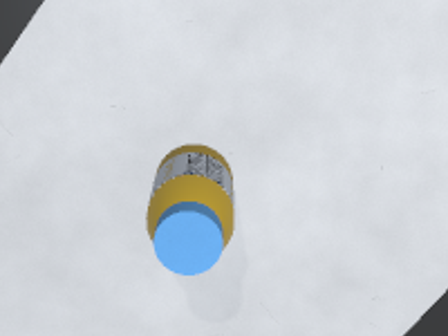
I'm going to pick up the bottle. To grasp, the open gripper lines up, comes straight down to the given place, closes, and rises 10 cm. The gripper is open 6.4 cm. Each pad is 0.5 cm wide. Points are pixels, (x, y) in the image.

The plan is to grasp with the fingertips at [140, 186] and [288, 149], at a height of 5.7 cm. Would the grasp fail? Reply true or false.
true
